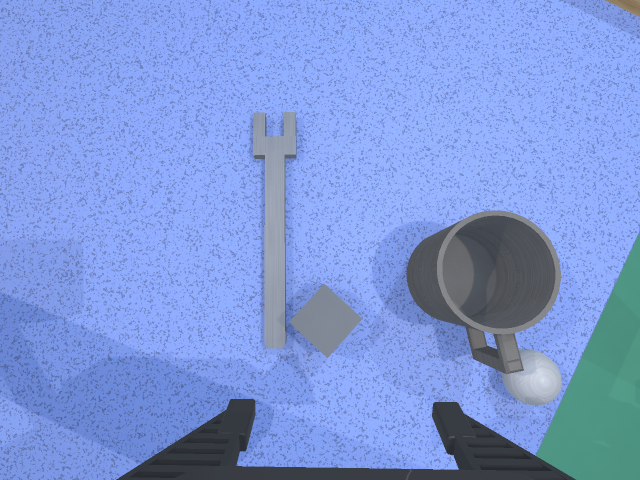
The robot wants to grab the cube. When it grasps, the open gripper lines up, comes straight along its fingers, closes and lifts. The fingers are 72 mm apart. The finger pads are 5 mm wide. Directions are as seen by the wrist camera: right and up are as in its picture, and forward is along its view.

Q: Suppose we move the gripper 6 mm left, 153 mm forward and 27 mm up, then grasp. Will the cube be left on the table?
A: Yes
